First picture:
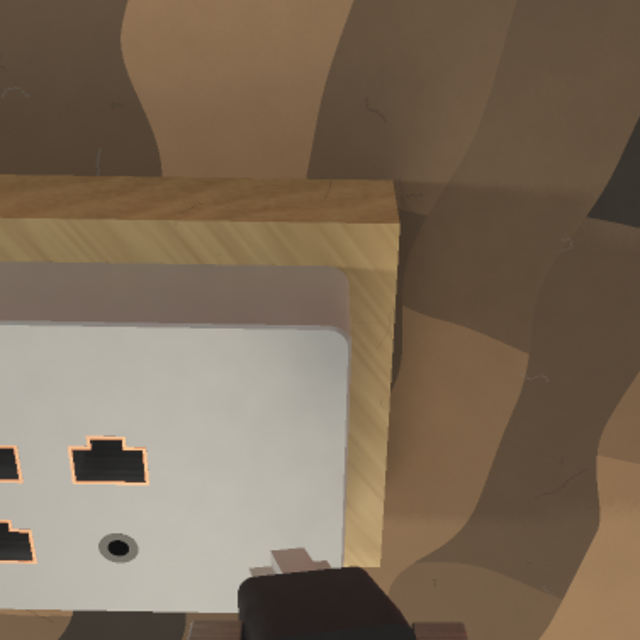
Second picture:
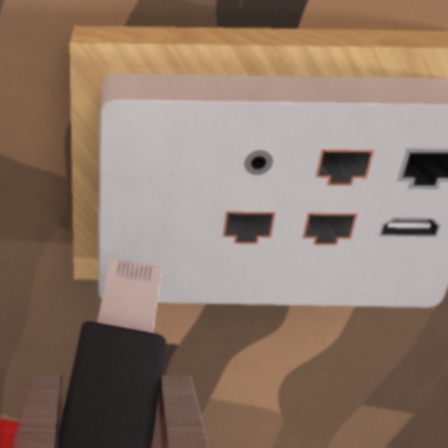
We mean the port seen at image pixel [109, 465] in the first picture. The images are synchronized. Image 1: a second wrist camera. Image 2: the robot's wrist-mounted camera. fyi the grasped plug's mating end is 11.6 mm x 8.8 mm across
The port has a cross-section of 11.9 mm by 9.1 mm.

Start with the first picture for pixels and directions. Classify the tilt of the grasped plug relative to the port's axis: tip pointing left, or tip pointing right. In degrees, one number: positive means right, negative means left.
-5

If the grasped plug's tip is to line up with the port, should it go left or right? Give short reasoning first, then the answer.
Tip at (288, 586), port at (109, 465)
Gap along the axis ≈ 22.3 mm
Pushed straight in, it lands at (293, 483)
Its miss has a component of 185.1 px right
Scale that way ≈ 5.92 px/mm
Offset = 185.1 / 5.92 = 31.3 mm
Final answer: Left

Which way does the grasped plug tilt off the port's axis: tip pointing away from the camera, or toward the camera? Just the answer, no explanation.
Away

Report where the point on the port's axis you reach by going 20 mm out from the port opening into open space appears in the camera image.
(79, 555)

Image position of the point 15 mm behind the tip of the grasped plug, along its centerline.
(305, 618)

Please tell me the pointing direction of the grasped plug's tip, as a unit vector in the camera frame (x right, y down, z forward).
[-0.17, 0.10, 0.98]

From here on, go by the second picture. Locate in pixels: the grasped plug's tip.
(136, 267)

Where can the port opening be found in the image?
(248, 224)

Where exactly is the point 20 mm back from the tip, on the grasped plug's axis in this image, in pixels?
(120, 358)

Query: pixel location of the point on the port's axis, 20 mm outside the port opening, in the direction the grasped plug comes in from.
(268, 273)

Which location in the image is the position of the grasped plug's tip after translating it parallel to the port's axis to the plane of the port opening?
(132, 213)

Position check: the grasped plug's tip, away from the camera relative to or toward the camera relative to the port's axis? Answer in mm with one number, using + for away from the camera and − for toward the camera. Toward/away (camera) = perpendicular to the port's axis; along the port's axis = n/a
-11.6
